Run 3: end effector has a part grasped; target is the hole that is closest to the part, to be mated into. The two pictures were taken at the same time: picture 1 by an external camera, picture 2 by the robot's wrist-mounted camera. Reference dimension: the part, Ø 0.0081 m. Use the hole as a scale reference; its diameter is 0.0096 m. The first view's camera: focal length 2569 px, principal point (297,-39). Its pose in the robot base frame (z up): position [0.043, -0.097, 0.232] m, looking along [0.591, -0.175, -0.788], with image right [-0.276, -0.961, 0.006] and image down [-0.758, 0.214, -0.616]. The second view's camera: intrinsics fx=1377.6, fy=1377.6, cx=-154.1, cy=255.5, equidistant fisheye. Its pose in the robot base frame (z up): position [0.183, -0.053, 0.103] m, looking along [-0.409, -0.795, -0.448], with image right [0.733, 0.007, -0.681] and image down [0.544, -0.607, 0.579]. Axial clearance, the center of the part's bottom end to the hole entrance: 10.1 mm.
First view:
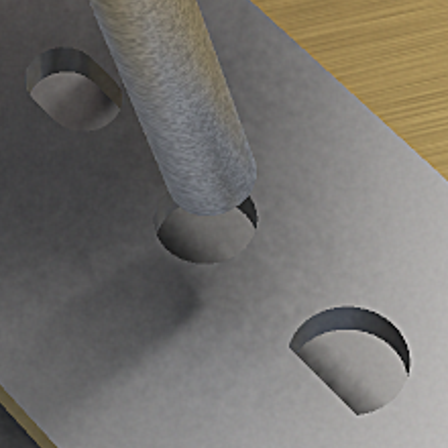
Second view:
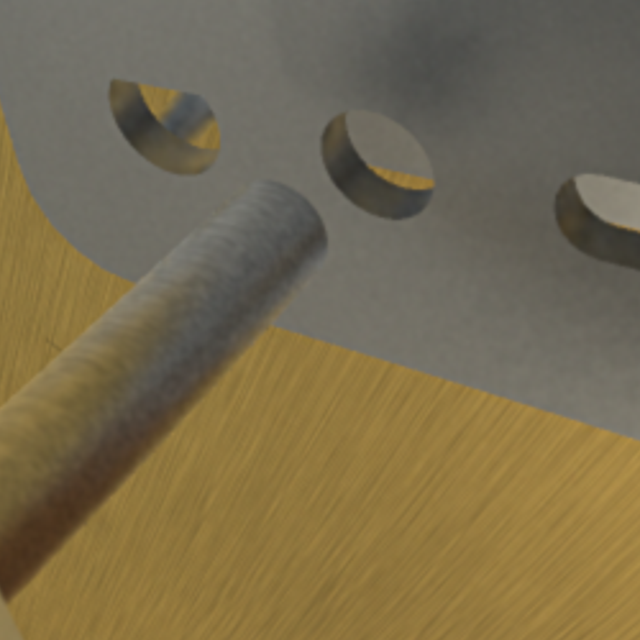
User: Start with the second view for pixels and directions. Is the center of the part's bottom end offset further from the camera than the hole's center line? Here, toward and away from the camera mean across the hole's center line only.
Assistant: Yes
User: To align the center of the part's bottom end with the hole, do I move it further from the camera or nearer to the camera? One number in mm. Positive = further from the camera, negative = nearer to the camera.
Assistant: -1
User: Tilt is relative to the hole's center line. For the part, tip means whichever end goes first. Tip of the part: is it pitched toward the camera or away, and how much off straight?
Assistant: Away, 10°
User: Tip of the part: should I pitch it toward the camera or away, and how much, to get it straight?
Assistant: Toward, 10°
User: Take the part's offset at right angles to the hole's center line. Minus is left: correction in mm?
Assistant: 2 mm
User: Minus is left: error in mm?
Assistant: -2 mm
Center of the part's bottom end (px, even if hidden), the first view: (214,181)
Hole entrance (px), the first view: (205,219)
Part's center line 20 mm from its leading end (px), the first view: (166,59)
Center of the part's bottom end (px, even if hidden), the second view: (281,227)
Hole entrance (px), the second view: (376,165)
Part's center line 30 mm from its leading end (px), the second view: (38,470)
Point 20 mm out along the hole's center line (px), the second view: (237,331)
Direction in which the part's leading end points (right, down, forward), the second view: [0.66, -0.46, 0.59]
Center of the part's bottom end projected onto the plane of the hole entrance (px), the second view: (347,151)
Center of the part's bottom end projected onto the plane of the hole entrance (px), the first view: (216,240)
